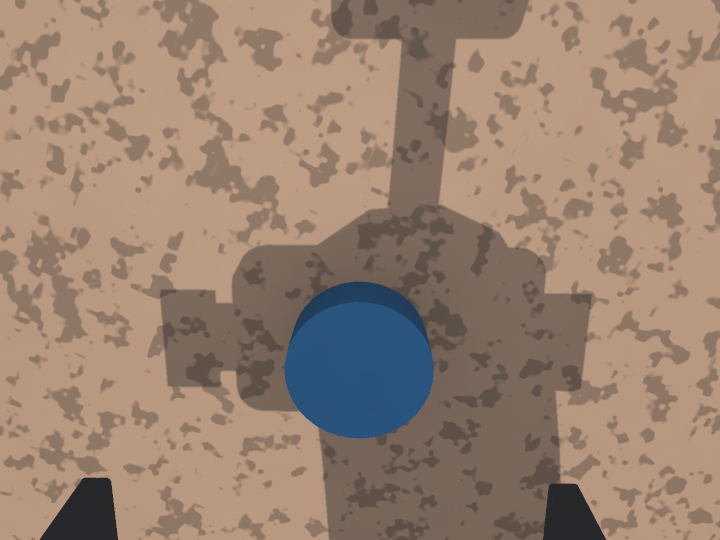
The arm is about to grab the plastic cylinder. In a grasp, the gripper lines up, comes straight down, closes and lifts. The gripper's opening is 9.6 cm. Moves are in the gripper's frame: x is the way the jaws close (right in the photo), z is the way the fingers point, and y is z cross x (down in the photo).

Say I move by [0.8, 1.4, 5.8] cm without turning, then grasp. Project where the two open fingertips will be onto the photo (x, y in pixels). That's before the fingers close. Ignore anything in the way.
[214, 435] and [515, 439]

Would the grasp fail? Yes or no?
Yes

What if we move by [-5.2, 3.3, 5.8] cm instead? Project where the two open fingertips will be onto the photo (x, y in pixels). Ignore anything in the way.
[33, 483] and [326, 487]
